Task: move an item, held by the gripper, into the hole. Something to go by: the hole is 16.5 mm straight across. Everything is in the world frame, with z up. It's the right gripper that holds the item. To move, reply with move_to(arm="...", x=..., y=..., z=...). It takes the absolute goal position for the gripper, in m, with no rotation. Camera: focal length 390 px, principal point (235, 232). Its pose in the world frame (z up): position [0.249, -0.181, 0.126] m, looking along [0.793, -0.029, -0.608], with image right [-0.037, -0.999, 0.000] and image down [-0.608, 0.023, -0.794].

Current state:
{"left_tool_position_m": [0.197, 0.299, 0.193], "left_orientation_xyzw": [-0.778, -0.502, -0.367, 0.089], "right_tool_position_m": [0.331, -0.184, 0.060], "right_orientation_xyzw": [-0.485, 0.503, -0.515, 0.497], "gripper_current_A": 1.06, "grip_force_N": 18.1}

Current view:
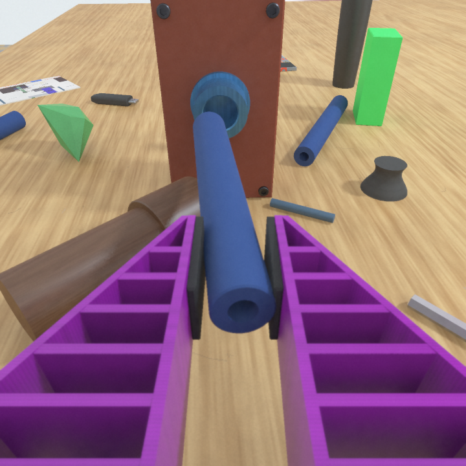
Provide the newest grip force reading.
18.1 N
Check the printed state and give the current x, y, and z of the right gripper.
[0.331, -0.184, 0.060]
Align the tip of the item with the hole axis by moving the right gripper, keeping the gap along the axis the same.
move_to(arm="right", x=0.331, y=-0.189, z=0.061)
